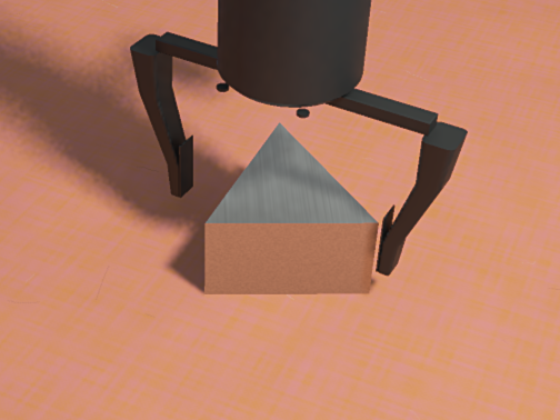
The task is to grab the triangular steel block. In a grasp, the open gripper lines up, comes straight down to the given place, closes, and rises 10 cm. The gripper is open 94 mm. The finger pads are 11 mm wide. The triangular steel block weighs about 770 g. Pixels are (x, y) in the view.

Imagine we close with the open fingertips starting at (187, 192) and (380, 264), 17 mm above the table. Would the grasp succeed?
Yes
